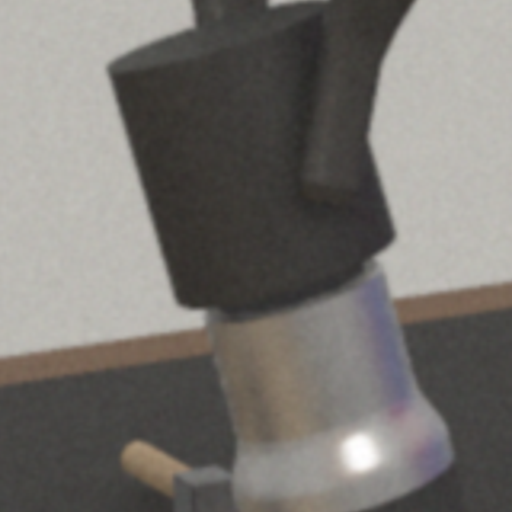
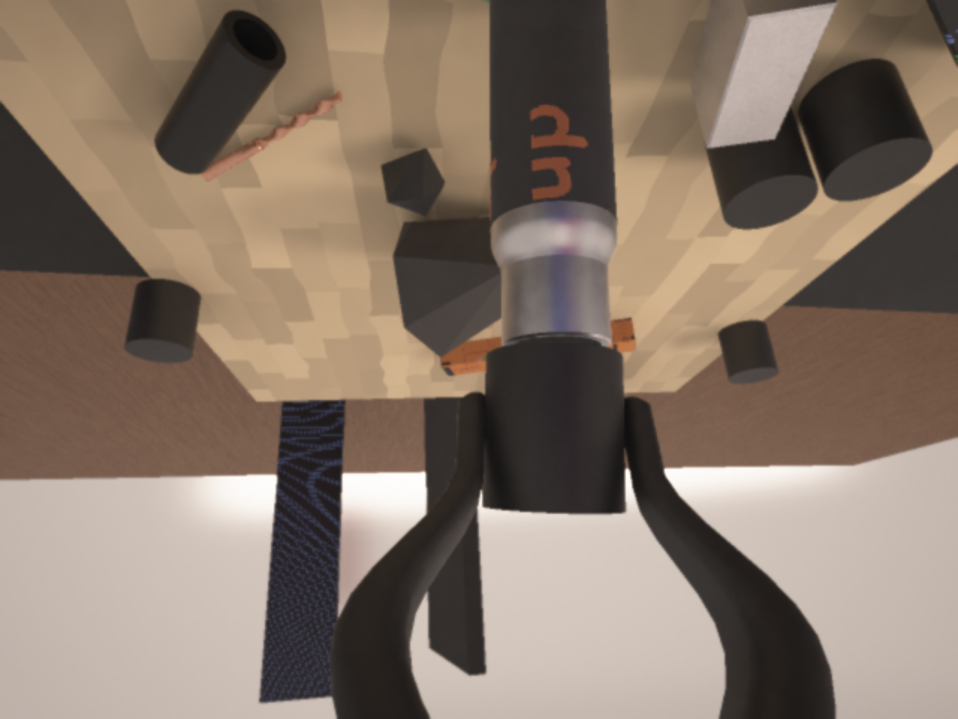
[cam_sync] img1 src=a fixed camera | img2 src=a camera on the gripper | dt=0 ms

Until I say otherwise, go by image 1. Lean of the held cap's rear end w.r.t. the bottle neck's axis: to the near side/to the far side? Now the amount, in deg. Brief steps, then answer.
If it were straight, the held cap would be seen about 78° from end-on
It's seen about 79° from end-on
Its rear end leans 79 - 78 = 1° to the far side, so its leading end points to the near side
=> far side, 1°

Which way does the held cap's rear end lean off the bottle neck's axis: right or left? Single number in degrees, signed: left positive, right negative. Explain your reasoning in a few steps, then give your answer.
Leading end at (287, 270)
30 mm back along its center line: (220, 43)
If it were straight, that would be at (224, 42)
The difference has a component of 3.7 px left
At about 8.19 px/mm, that's 3.7 / 8.19 = 0.5 mm
Its rear end leans asin(0.5 / 30) = 1° that way, so its leading end points right
=> 1

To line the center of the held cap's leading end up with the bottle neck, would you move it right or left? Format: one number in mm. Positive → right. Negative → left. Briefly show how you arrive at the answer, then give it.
Leading end at (287, 270), bottle neck at (292, 287)
Gap along the axis ≈ 2.2 mm
Pushed straight on, it lands at (291, 286)
Its miss has a component of 0.5 px left
Scale that way ≈ 8.15 px/mm
Offset = 0.5 / 8.15 = 0.1 mm
=> 0.1

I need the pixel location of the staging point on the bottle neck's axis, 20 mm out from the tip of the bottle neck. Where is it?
(250, 136)

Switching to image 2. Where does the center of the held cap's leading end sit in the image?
(553, 356)

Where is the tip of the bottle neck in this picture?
(556, 346)

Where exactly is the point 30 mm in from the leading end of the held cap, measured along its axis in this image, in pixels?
(552, 503)

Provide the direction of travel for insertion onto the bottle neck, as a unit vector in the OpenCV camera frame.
[0.00, -0.98, 0.19]

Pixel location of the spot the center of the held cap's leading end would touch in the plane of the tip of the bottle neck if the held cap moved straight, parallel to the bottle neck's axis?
(553, 346)
